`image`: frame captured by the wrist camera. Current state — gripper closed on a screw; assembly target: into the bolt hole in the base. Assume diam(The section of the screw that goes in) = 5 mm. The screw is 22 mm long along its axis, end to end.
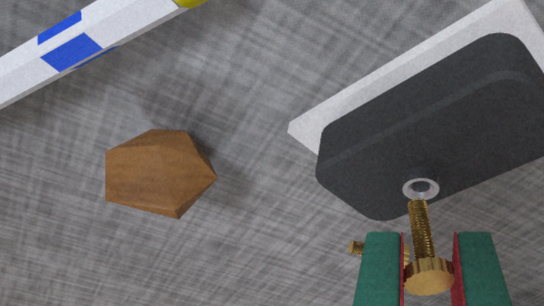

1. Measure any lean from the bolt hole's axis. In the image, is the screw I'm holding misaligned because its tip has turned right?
No
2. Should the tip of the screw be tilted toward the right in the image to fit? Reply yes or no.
yes
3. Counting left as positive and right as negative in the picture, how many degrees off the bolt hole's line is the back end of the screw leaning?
-6°
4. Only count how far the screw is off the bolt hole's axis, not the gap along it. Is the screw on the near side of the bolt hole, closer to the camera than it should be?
Yes
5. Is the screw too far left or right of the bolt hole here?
left
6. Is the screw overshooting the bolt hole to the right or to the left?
left
